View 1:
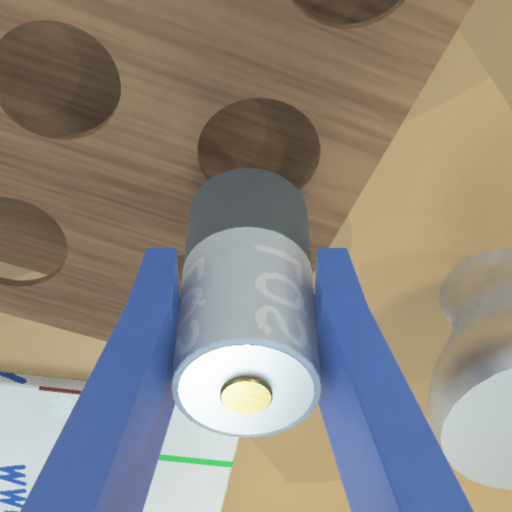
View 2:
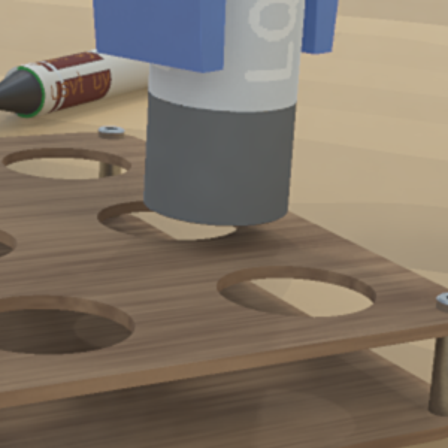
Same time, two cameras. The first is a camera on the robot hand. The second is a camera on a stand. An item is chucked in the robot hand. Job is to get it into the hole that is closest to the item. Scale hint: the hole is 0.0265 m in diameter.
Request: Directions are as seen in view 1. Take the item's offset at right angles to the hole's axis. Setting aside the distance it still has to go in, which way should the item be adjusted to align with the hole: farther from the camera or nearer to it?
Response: Nearer
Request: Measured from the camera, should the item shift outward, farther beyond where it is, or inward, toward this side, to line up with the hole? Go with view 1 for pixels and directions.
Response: Inward
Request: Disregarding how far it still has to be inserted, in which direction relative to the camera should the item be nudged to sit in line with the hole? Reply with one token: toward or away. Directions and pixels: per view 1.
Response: toward
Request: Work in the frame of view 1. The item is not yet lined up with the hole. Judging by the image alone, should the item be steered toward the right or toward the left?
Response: Toward the right
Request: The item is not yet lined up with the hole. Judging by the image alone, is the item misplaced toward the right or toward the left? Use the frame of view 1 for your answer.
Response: Toward the left
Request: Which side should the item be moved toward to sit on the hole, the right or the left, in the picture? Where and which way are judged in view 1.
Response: right
